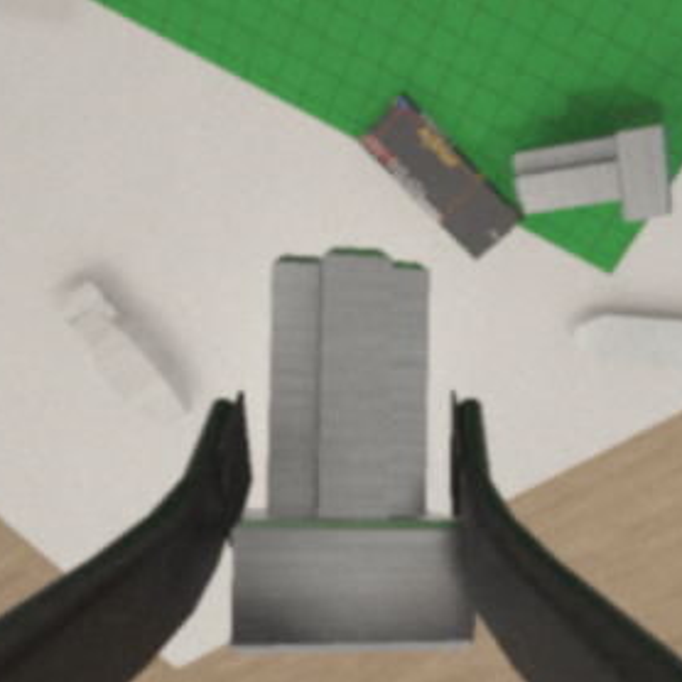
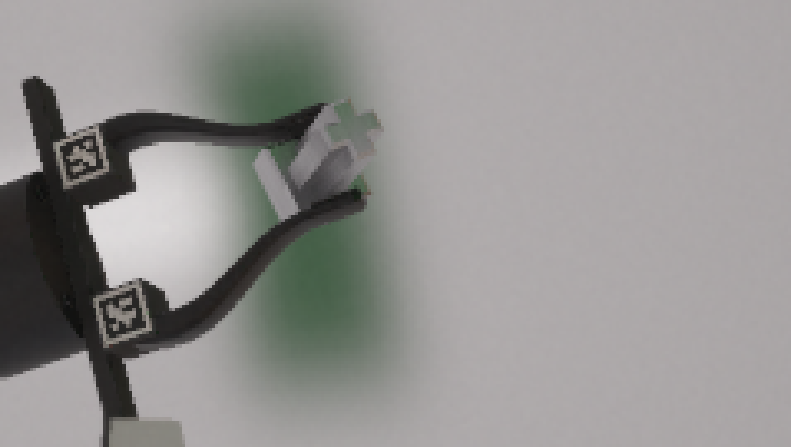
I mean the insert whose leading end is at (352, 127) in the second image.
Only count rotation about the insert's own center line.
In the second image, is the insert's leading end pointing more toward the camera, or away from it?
toward
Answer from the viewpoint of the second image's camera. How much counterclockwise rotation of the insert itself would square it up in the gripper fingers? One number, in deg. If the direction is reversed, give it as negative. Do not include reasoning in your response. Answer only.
-11
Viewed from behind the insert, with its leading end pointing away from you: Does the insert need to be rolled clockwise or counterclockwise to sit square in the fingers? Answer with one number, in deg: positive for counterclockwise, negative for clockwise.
11
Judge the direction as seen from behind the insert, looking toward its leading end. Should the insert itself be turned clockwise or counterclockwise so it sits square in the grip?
counterclockwise
